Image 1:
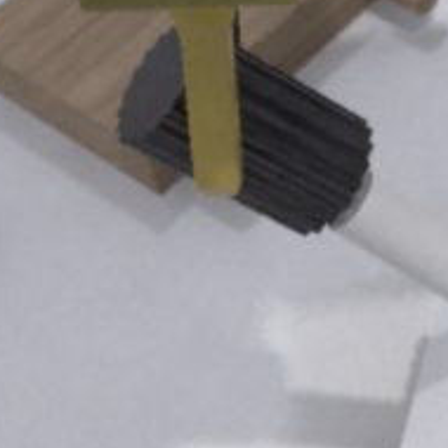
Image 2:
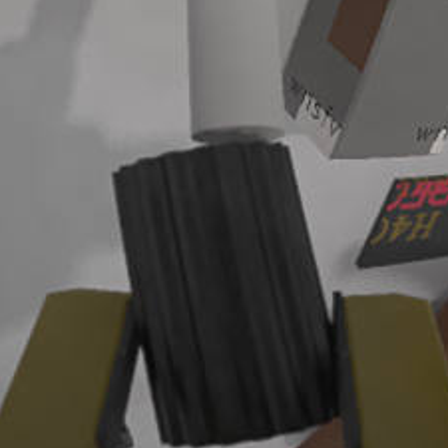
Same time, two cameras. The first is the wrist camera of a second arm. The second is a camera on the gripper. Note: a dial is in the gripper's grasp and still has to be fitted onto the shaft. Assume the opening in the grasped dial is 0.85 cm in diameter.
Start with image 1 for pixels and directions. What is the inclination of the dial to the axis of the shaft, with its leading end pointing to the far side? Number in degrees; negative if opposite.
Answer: 7
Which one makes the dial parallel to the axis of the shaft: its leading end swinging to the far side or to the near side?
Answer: near side
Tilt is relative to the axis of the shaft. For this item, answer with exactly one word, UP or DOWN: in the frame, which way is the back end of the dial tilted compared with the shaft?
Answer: DOWN
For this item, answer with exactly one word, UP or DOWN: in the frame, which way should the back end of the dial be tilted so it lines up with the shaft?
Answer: UP
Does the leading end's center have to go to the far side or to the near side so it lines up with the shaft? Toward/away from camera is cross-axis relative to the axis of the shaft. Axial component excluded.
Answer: near side
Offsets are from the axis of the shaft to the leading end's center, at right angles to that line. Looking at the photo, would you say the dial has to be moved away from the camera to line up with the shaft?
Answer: No
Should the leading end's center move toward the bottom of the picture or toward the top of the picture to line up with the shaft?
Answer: down
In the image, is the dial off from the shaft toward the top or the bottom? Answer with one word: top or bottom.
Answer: top
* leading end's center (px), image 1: [331, 176]
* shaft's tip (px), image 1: [350, 199]
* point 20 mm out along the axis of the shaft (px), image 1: [202, 107]
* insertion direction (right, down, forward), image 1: [0.73, 0.51, 0.46]
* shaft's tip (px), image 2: [238, 136]
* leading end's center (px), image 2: [200, 163]
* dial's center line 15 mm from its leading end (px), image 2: [235, 332]
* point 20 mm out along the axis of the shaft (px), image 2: [254, 364]
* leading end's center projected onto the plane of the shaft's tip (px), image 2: [199, 138]
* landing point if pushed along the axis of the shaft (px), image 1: [347, 186]
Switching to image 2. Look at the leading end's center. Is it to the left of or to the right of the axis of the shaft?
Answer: left
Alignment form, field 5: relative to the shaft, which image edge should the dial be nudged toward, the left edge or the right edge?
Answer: Right edge
